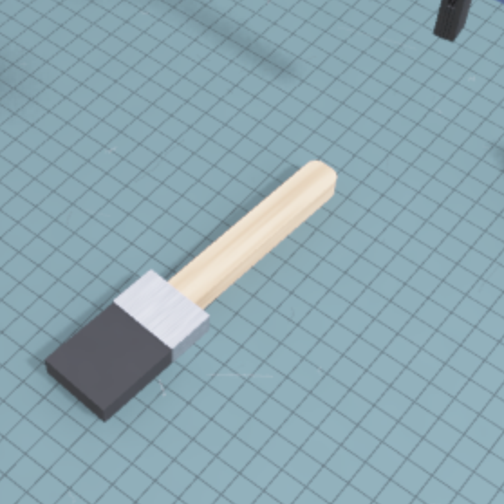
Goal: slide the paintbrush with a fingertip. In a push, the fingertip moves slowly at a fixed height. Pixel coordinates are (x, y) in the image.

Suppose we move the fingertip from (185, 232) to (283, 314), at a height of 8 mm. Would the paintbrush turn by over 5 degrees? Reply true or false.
true
